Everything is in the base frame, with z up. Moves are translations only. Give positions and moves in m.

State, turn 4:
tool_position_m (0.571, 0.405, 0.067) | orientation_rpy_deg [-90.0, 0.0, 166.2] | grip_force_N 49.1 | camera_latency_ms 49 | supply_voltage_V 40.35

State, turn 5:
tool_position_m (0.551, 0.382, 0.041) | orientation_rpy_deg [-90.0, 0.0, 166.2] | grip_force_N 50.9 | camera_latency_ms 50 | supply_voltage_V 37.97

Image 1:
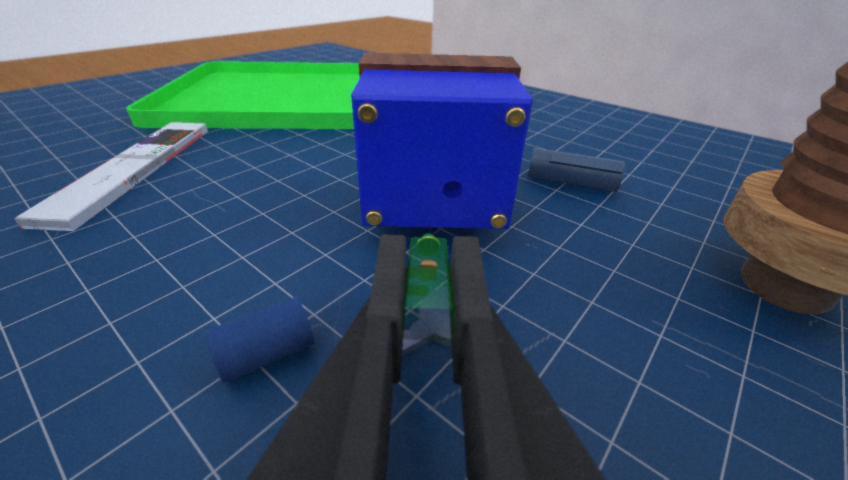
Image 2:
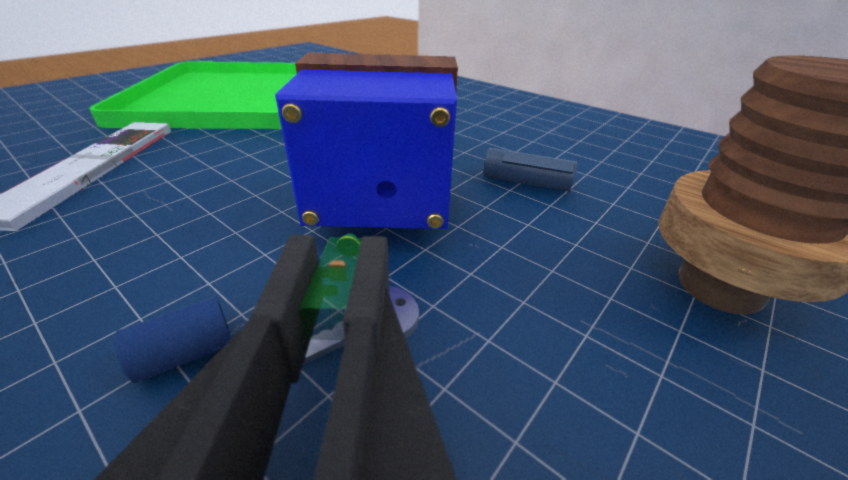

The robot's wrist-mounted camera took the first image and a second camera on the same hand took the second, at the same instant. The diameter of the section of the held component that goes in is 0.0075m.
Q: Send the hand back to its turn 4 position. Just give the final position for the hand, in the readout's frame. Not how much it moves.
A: (0.571, 0.405, 0.067)
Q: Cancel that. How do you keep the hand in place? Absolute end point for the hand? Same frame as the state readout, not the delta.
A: (0.551, 0.382, 0.041)
